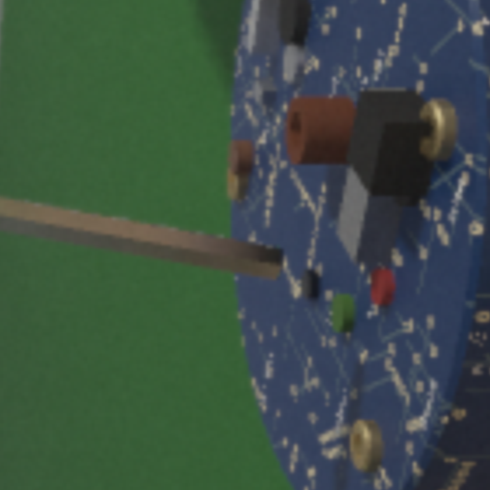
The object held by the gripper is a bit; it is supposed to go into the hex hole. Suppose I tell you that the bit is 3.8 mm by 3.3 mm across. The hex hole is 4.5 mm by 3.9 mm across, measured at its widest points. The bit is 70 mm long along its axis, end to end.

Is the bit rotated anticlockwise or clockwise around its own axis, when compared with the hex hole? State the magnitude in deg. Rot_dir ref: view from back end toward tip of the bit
Can't tell exactly from this view: somewhere between 12° clockwise and 33° anticlockwise. I'd look again from closer, or from another side.
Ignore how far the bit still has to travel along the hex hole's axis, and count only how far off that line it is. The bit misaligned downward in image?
Yes
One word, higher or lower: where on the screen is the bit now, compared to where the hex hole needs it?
lower
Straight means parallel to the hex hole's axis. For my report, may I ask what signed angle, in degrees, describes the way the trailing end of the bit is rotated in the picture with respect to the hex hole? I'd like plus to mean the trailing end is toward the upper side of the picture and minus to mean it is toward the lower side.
+10°
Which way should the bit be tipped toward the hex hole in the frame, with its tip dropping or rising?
rising
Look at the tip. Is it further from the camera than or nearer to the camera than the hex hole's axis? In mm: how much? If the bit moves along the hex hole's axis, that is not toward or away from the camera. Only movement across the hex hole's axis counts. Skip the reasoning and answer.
nearer, 10.8 mm
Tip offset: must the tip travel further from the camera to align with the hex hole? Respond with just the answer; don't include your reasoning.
yes
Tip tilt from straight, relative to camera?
5° away from the camera.
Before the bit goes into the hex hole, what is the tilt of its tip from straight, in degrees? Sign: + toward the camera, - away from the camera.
-5°
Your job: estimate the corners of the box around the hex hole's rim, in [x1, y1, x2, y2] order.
[289, 112, 301, 148]
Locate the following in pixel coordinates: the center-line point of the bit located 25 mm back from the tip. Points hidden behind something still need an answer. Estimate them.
(44, 221)
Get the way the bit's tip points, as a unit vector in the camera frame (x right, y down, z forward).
[0.98, 0.17, 0.09]
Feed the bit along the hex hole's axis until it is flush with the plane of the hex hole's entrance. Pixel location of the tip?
(326, 263)
